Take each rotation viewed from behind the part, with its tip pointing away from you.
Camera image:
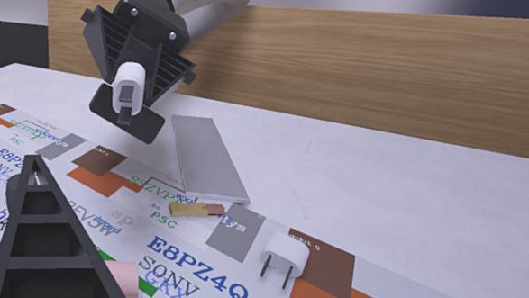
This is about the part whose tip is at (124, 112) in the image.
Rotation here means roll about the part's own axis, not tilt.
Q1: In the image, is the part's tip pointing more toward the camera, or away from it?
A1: Toward

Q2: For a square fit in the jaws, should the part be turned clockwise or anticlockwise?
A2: Anticlockwise
